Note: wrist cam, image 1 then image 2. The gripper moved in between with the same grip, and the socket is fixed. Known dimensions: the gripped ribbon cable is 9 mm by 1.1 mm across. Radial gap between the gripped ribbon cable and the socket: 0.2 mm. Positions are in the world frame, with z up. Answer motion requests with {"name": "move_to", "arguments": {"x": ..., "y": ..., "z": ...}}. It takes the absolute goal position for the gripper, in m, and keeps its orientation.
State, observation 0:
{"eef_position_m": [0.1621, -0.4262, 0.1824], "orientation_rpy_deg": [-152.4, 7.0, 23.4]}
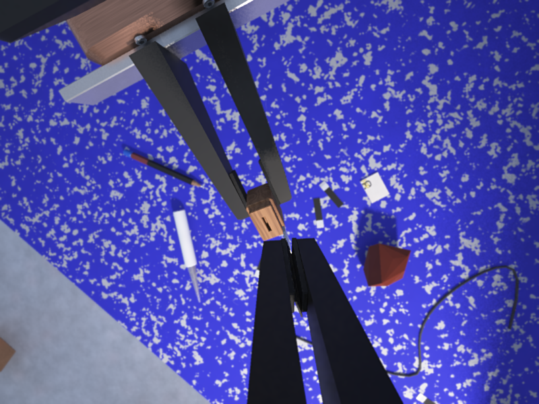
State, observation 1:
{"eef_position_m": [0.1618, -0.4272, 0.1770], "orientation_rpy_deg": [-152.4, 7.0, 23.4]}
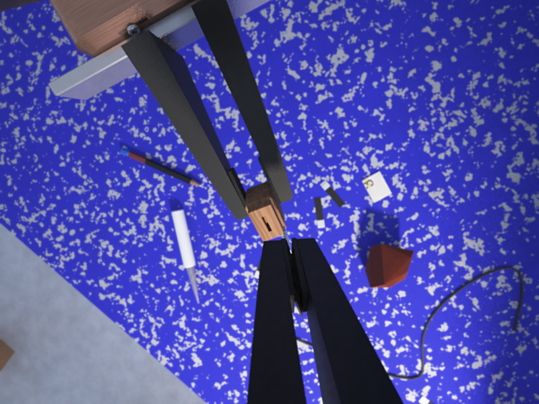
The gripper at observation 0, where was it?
[0.1621, -0.4262, 0.1824]

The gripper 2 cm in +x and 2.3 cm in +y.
{"name": "move_to", "arguments": {"x": 0.1818, "y": -0.4042, "z": 0.1770}}
